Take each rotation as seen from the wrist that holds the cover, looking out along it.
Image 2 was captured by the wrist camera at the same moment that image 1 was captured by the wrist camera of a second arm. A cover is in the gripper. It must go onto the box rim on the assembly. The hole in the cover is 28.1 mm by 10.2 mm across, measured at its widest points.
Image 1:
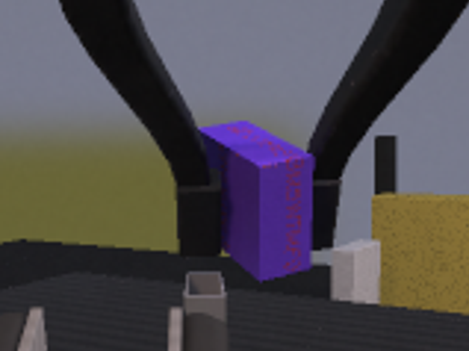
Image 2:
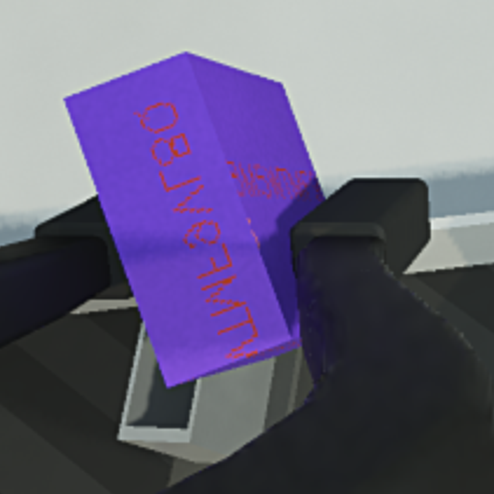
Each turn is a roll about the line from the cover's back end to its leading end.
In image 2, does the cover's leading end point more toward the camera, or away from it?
away
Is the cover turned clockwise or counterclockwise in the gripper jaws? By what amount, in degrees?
counterclockwise, 21.2 degrees
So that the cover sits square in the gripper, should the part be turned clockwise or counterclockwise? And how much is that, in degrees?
clockwise, 21.2 degrees
